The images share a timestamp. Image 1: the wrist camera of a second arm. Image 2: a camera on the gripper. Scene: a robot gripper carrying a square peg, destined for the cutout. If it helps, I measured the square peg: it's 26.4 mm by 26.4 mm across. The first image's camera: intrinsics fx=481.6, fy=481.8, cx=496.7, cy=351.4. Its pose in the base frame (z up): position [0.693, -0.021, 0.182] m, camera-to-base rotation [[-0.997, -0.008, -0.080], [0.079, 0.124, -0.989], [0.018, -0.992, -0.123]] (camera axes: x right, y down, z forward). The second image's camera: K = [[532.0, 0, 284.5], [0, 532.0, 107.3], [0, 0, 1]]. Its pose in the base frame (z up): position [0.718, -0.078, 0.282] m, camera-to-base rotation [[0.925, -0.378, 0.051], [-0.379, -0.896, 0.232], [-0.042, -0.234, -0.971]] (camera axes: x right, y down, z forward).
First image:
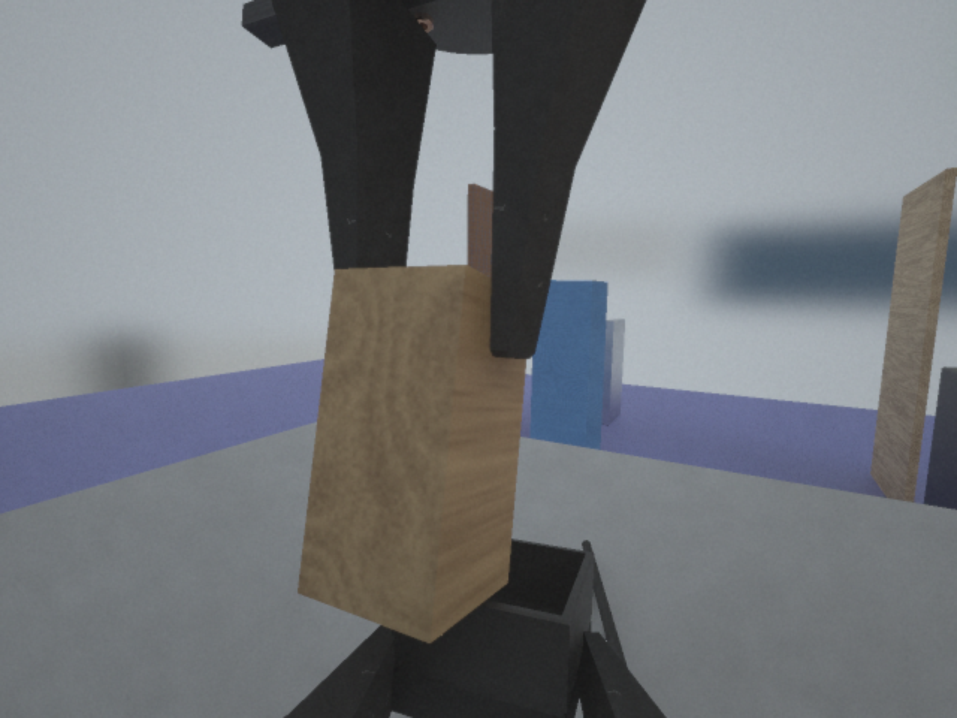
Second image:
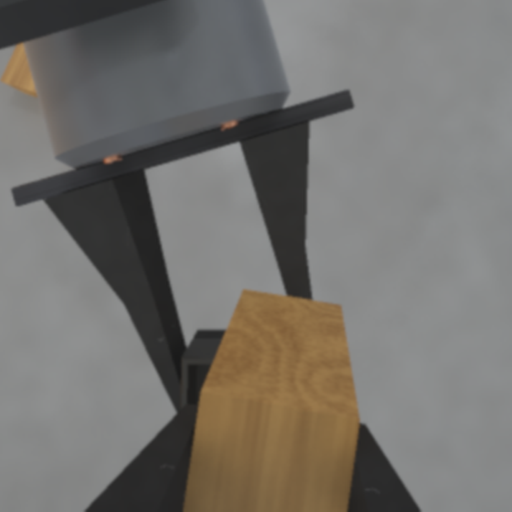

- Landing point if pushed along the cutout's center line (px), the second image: [285, 343]
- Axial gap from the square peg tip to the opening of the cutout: 2.3 mm

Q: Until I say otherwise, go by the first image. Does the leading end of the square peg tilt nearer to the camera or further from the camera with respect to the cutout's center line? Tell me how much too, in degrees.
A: 3° nearer

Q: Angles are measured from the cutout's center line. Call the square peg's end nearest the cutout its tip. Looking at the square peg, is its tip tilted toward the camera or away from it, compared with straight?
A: toward
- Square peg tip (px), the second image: [284, 346]

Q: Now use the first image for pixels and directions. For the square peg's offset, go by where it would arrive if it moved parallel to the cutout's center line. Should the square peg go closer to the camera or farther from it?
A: Farther

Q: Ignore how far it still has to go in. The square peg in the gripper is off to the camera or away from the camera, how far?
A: To the camera, 15.4 mm.
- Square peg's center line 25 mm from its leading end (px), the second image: [279, 394]
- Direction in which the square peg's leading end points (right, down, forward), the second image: [0.05, 0.03, 1.00]
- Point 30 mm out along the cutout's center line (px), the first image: [511, 424]
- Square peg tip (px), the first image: [409, 587]
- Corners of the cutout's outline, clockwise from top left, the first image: [406, 582], [465, 532], [586, 553], [561, 615]
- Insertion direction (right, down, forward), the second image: [0.03, 0.09, 1.00]
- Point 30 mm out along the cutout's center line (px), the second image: [227, 495]
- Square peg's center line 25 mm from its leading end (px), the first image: [423, 446]

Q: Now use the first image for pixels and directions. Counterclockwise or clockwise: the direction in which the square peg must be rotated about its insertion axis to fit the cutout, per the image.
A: counterclockwise
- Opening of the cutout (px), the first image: [504, 566]

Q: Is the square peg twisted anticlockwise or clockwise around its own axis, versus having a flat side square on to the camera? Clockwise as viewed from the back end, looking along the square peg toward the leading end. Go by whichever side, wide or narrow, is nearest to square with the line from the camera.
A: Clockwise
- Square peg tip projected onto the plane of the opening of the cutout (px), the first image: [409, 600]

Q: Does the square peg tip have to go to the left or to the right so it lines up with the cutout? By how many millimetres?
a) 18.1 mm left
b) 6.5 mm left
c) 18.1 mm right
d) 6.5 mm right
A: c

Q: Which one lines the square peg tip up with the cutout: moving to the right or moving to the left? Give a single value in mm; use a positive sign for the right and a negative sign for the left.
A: 18.1

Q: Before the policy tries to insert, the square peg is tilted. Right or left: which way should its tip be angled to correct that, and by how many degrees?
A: Right, 2 degrees

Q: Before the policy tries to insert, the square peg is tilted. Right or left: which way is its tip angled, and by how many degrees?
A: Left, 2 degrees

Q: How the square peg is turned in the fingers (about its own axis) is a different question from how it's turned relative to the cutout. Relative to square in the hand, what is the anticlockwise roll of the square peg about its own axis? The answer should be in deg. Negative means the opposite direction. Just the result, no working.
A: -3
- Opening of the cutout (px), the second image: [242, 423]

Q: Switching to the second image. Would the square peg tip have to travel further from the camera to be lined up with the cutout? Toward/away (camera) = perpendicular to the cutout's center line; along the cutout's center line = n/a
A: Yes
